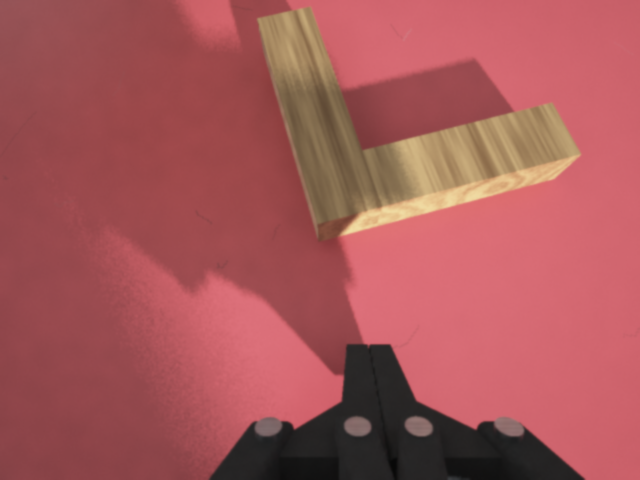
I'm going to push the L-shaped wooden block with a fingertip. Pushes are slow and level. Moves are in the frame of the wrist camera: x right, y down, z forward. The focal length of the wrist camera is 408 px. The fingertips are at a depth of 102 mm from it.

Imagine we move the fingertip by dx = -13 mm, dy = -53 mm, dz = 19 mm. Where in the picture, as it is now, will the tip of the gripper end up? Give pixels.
(318, 171)

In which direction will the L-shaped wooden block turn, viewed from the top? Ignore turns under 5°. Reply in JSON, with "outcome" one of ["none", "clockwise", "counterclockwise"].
{"outcome": "clockwise"}

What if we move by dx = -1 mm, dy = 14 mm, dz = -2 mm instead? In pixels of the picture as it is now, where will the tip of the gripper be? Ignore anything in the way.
(364, 429)
